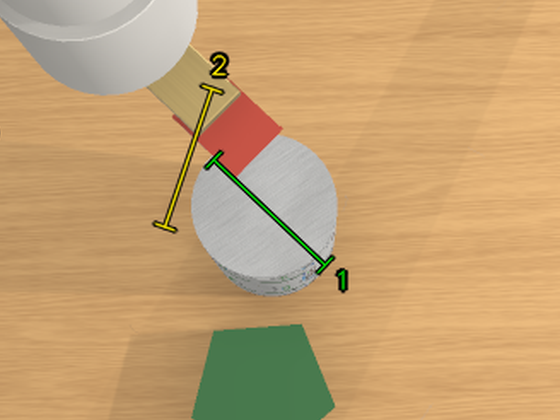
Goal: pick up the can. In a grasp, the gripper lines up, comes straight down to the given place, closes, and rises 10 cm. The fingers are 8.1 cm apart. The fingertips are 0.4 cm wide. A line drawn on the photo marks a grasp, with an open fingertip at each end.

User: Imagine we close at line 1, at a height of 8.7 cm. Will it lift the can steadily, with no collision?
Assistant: Yes.
